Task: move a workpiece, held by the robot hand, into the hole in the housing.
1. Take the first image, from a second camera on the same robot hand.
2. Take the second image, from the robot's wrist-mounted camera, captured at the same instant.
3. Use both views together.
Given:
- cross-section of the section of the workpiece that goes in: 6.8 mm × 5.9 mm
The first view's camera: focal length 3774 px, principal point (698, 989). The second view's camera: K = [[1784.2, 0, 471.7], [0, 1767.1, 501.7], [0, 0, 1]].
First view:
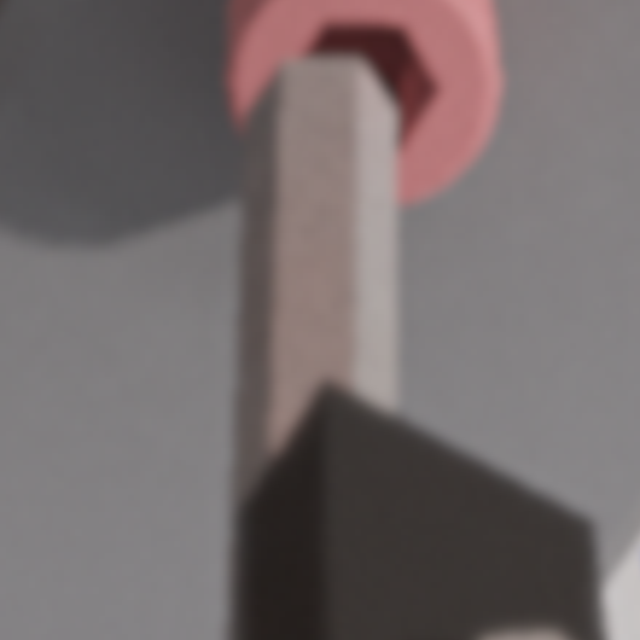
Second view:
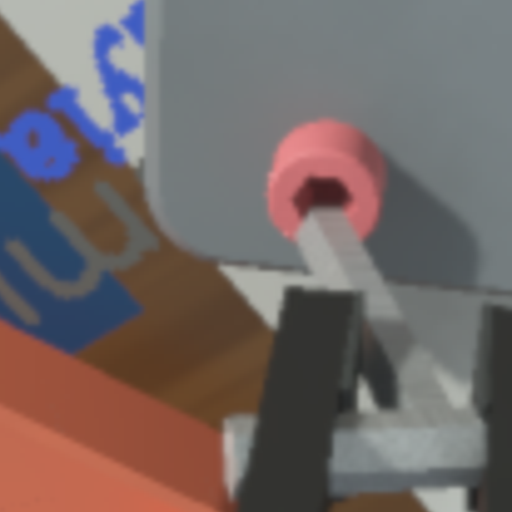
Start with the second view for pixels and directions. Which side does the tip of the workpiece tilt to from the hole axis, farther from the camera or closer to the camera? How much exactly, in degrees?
Farther, 10°
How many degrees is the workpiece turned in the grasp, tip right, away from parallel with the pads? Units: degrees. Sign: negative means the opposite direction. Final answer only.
-16
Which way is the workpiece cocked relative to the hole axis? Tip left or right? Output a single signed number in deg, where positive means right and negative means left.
-15
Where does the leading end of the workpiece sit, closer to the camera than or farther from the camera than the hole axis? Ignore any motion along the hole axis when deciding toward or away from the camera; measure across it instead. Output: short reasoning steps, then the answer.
The second view: tip at (325, 234), hole at (324, 203)
The first view: tip at (321, 105), hole at (362, 87)
Let g be the gap along the axis, d the offset away from the second view's camera, and s the offset to the right in the second view
s ≈ 0.8 mm
In the second view it looks 3.3 mm out along the axis: 0.47 g + 0.88 d = 3.3
In the first view it looks 0.8 mm out along the axis: 0.37 g - 0.59 d + 0.72 s = 0.8
Solving: g = 3.6 mm, d = 1.9 mm
So: Farther
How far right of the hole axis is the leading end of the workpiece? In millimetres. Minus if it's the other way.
0.8
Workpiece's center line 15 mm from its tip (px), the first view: (316, 333)
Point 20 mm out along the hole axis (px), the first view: (369, 269)
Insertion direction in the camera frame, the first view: [-0.09, -0.58, 0.81]
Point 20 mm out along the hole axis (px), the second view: (305, 296)
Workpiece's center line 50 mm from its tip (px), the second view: (437, 450)
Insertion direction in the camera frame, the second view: [0.02, -0.60, 0.80]
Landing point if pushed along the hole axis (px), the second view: (328, 219)
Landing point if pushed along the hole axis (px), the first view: (320, 75)
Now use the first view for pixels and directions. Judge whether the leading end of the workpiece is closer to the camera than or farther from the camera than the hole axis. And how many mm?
Closer, 0.5 mm
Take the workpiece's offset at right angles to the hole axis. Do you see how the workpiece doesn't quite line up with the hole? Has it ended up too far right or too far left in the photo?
It's ended up too far left.
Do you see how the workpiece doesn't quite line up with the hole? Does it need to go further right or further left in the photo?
It needs to go further right.
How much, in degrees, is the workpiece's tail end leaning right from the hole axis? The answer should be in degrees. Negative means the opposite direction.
-1
